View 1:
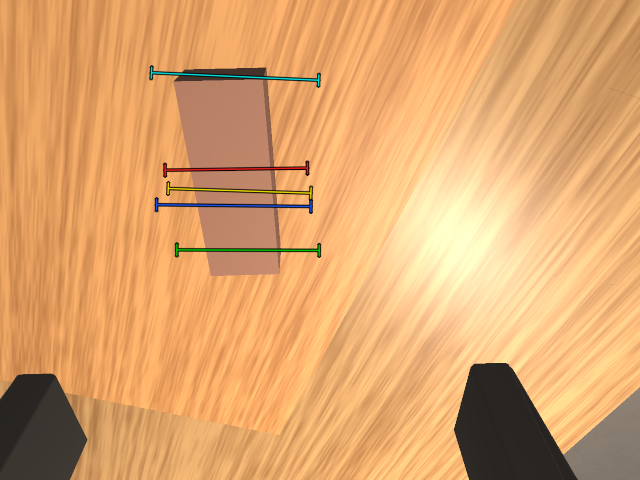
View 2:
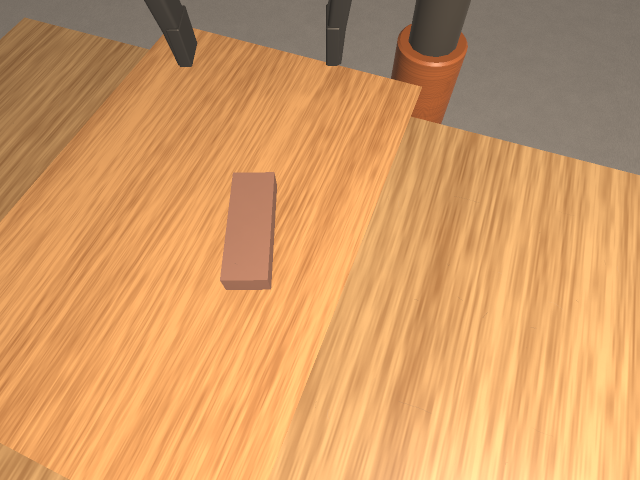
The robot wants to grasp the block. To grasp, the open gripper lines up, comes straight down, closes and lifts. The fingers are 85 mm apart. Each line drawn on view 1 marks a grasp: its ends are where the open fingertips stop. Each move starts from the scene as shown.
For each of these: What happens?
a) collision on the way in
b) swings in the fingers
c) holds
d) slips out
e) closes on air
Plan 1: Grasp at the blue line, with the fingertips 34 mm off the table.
e
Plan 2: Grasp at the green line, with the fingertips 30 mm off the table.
e
